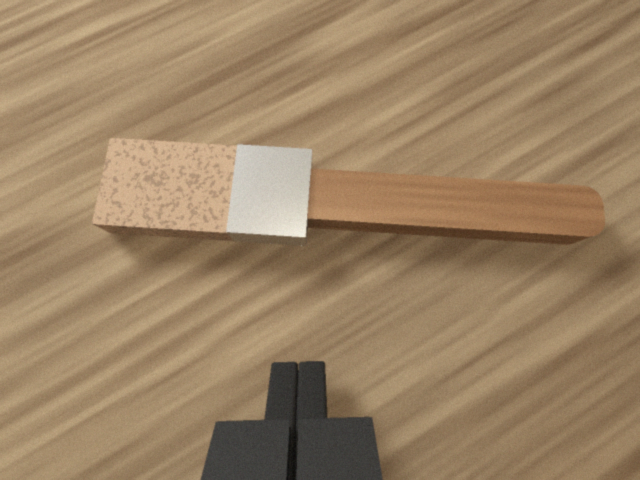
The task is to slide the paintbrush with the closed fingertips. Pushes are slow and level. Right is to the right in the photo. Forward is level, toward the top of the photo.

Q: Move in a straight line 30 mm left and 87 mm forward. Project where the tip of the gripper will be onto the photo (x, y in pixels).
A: (221, 126)

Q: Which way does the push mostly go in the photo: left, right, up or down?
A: up

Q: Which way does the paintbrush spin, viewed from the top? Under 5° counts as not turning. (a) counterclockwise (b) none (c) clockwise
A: c
